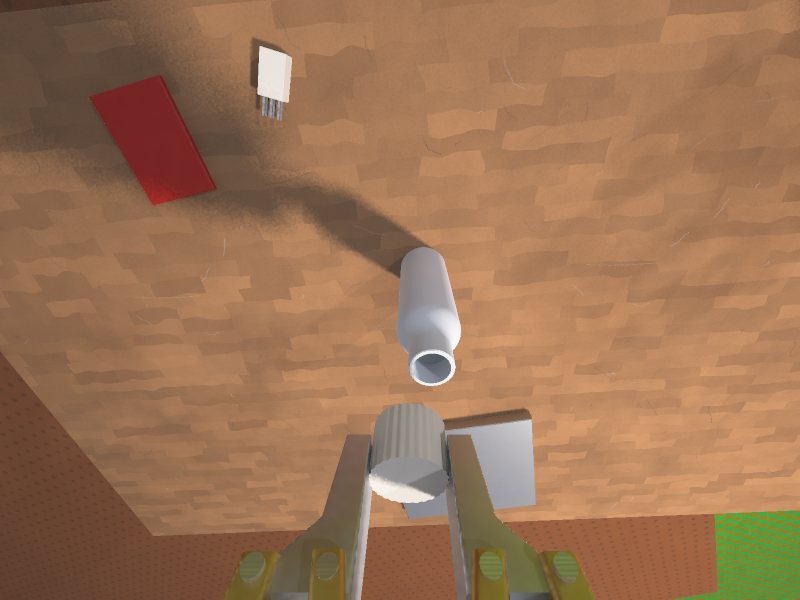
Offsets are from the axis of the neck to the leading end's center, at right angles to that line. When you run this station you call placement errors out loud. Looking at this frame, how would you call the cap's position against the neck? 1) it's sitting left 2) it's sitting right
1
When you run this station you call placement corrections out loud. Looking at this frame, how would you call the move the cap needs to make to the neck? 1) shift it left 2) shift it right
2
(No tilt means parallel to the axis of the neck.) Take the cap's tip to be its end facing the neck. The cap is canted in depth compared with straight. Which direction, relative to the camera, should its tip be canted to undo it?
Away from the camera
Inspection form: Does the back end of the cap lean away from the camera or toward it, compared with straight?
The back end leans 2° away from the camera.
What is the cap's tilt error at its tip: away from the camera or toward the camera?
The tip is off by 2° toward the camera.
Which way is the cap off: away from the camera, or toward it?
away
